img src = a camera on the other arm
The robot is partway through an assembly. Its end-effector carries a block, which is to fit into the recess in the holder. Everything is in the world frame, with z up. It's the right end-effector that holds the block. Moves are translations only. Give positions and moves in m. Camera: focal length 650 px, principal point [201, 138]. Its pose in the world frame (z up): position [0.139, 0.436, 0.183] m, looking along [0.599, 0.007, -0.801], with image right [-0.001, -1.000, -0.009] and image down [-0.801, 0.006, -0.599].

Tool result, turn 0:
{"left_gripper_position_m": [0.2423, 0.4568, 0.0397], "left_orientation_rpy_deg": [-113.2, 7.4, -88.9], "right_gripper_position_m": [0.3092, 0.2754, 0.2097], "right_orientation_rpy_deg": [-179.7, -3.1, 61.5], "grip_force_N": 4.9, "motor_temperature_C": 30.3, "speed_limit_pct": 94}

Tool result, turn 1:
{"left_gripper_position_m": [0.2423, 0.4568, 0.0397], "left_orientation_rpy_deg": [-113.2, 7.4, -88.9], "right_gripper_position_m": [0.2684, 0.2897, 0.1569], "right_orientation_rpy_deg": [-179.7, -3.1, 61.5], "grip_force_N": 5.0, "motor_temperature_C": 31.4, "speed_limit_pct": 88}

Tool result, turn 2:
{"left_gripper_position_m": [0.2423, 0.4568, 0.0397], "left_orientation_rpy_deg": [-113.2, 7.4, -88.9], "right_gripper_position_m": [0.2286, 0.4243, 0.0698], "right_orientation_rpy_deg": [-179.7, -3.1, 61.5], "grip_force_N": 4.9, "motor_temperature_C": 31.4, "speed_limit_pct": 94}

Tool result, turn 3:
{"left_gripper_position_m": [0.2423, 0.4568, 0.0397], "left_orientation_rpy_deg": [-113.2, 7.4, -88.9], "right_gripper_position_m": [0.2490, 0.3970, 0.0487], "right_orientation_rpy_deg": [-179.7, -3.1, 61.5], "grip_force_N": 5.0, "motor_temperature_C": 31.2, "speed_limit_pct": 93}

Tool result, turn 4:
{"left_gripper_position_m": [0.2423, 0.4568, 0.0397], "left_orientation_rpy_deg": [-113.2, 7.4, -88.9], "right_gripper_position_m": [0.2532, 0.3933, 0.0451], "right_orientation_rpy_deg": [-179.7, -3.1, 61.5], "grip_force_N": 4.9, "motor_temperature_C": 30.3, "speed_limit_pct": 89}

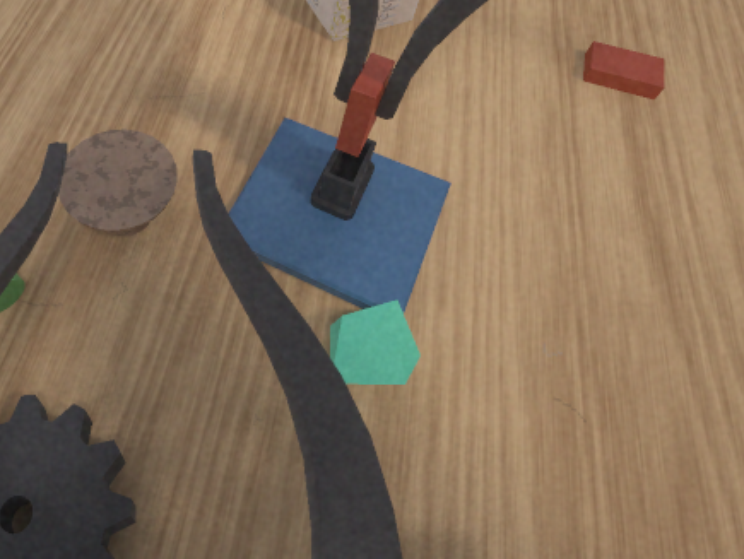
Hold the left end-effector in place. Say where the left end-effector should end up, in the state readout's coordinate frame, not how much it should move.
[0.2423, 0.4568, 0.0397]
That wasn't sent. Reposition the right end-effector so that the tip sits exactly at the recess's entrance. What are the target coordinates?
[0.2530, 0.3929, 0.0339]
